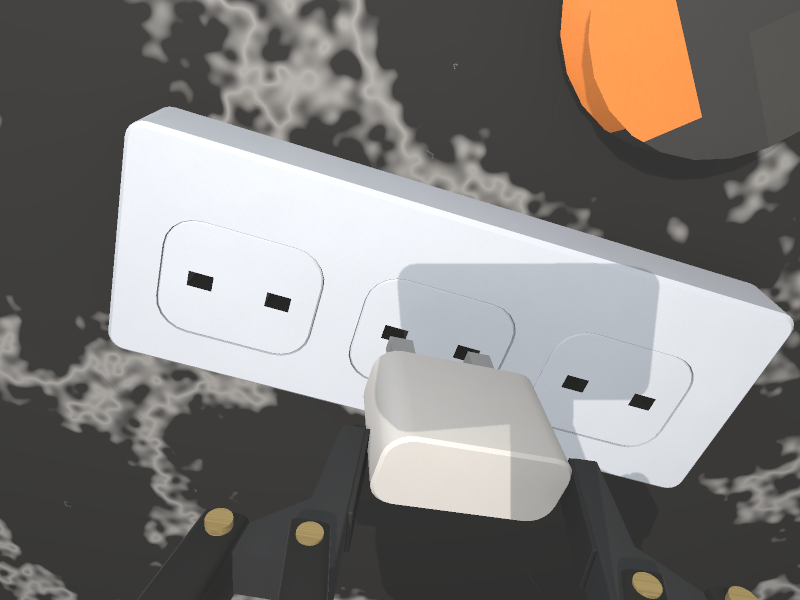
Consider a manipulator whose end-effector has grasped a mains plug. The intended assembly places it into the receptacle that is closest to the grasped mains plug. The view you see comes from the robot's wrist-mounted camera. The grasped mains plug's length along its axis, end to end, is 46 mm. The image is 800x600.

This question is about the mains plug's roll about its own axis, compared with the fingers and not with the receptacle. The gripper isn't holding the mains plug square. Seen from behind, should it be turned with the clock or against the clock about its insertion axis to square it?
It should be turned against the clock.
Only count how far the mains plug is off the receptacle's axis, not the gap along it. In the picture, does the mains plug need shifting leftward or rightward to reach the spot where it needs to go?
It needs shifting leftward.
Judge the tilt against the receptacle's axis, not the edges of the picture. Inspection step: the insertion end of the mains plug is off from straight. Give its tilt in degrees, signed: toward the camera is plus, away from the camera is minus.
3°
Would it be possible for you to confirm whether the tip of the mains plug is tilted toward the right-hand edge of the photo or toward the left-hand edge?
It is tilted toward the left-hand edge.
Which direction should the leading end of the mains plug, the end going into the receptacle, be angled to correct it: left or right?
right
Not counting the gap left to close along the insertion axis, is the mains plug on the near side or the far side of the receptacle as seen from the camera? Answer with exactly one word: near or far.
near
